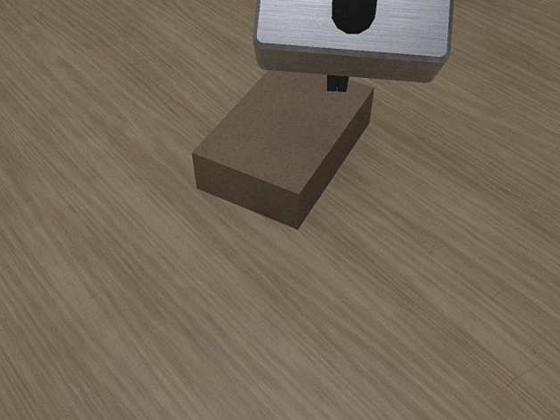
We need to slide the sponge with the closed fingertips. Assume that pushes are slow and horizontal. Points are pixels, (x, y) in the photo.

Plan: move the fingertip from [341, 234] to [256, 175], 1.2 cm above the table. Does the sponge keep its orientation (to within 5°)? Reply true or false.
false

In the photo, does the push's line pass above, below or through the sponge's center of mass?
Below it

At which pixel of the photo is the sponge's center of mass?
[287, 136]

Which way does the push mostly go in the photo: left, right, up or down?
left
